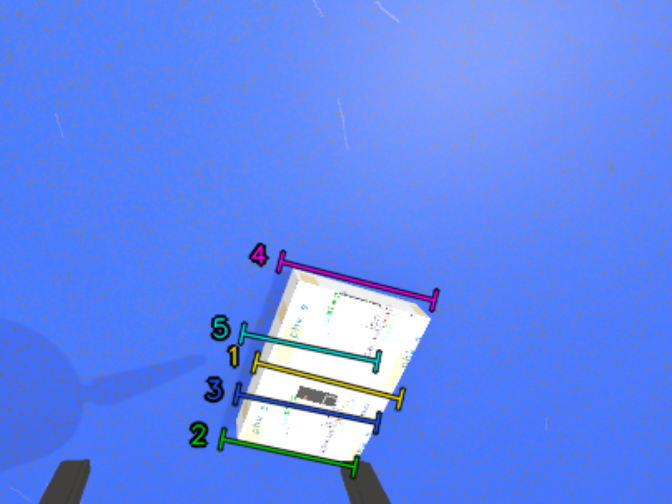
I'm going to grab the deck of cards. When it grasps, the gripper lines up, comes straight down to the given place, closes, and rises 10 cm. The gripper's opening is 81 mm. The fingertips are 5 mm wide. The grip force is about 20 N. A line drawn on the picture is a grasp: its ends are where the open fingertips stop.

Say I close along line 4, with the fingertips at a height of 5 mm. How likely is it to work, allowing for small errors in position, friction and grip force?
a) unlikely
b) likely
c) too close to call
a
